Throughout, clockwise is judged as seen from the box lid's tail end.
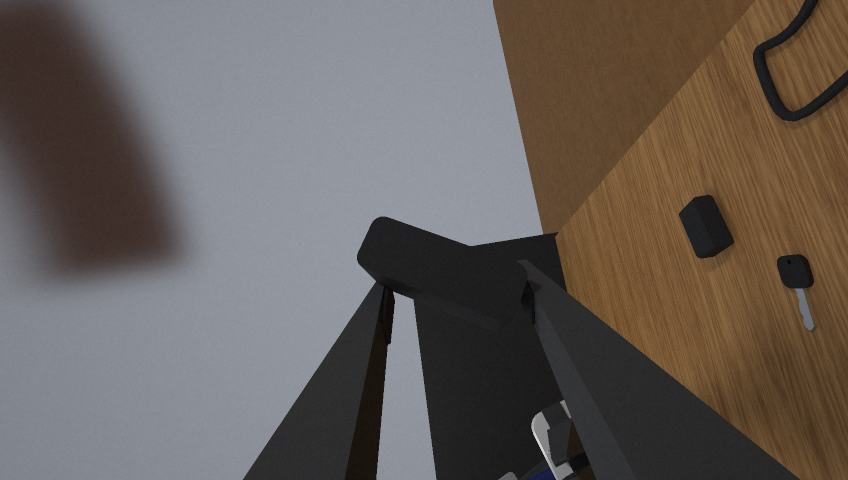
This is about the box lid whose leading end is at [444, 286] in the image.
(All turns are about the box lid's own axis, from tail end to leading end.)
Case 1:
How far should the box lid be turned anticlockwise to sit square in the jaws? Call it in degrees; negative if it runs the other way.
+29
